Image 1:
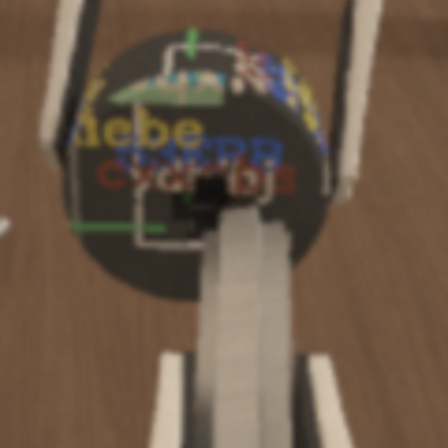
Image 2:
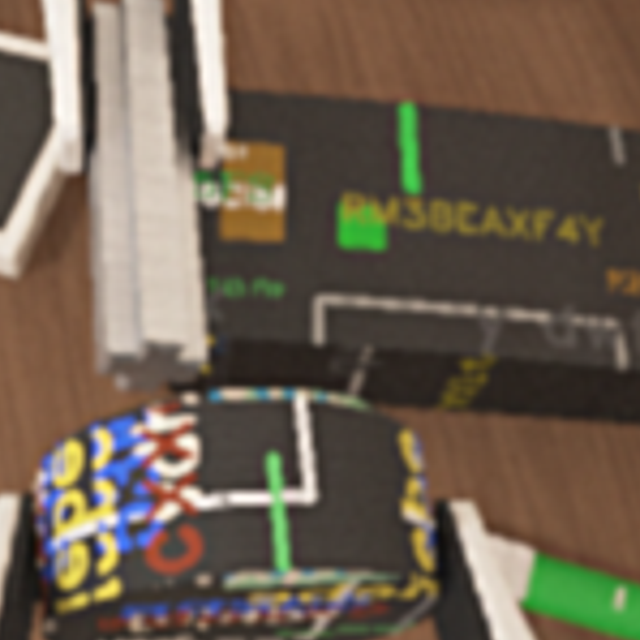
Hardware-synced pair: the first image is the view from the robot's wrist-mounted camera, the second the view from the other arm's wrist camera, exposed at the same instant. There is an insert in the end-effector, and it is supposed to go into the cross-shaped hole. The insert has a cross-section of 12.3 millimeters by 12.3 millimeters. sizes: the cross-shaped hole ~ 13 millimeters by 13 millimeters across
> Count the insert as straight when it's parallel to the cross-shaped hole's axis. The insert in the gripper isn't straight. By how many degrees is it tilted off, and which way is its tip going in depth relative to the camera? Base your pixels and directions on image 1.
3.4°, tip toward the camera

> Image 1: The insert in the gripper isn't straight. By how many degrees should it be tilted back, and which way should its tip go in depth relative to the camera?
3.4°, tip away from the camera

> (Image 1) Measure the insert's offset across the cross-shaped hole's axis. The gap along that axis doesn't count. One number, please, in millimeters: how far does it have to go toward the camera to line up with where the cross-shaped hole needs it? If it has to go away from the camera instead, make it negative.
-2 mm

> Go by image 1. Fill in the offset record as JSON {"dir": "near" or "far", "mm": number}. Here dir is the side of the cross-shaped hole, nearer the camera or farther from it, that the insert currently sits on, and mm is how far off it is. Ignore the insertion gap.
{"dir": "near", "mm": 2}

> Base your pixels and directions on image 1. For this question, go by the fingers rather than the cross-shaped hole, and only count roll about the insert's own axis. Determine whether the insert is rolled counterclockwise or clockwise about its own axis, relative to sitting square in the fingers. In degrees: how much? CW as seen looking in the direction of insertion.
counterclockwise, 13.2°

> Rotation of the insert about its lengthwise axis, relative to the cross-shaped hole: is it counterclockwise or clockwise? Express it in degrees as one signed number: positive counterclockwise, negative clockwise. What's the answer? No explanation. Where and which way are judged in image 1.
+13.1

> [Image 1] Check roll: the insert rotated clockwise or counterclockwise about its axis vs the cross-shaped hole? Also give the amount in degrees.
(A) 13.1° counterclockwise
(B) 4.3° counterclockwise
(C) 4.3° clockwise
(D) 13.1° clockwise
A
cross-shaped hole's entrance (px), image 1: (209, 210)
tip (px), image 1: (246, 238)
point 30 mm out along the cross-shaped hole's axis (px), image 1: (206, 319)
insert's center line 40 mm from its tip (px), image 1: (245, 424)
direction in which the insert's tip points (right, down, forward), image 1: [0.02, -0.70, 0.71]
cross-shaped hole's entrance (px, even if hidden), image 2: (205, 471)
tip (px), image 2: (151, 371)
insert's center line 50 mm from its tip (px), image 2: (134, 62)
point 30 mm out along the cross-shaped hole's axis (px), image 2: (188, 252)
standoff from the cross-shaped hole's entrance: 12 mm
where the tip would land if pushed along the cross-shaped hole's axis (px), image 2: (158, 465)
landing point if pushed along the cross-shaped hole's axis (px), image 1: (245, 198)

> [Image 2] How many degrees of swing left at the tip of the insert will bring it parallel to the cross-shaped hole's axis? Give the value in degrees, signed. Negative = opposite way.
-0.3
